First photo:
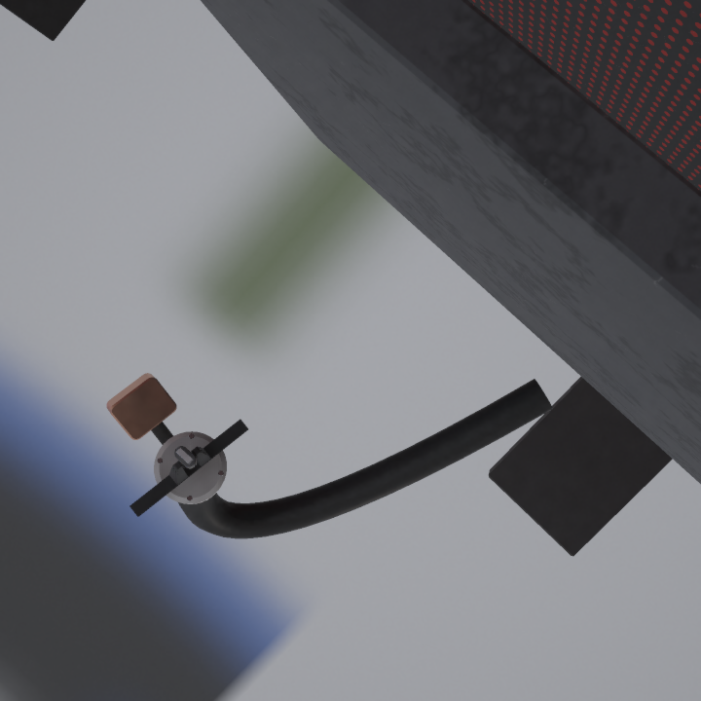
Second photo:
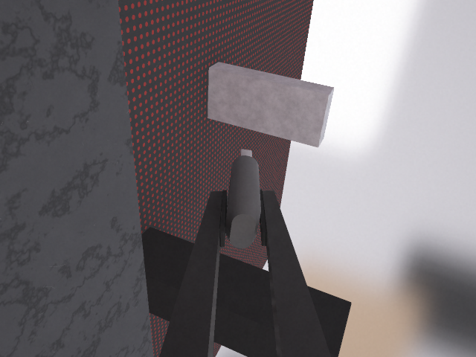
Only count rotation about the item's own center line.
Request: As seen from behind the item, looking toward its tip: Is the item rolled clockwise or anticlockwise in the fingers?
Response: Clockwise
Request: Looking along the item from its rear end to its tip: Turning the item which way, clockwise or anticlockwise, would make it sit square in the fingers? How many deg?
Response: 8.6 degrees anticlockwise
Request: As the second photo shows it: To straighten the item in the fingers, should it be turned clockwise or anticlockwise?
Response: Anticlockwise
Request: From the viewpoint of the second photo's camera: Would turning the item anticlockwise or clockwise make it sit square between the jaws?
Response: Anticlockwise
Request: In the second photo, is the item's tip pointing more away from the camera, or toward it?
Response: Away
